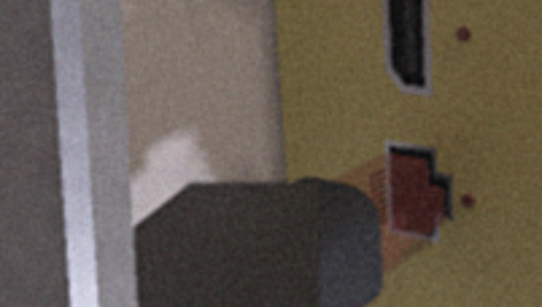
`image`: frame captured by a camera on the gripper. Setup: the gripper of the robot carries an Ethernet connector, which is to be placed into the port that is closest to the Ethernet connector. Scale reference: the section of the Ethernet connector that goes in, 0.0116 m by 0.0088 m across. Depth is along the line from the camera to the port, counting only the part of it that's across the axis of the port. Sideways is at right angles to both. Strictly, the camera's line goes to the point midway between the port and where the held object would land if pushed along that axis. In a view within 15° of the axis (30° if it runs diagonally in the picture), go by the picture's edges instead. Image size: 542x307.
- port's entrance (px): (412, 191)
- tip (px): (409, 198)
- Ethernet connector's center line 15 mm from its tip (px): (338, 238)
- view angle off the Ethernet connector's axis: 41°
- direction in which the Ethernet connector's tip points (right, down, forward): [0.62, -0.30, 0.72]
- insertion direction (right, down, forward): [0.59, -0.26, 0.77]
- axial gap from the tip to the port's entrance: 3 mm
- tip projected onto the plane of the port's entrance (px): (421, 191)
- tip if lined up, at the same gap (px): (400, 197)
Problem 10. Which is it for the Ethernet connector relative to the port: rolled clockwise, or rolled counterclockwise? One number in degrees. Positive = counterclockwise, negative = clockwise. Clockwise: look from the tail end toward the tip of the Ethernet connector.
-2
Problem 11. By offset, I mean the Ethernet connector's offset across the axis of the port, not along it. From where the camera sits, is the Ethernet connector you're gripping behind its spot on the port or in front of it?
In front
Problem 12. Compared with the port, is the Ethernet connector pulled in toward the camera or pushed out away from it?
Pulled in
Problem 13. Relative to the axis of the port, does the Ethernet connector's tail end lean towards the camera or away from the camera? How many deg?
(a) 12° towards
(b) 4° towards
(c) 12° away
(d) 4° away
d
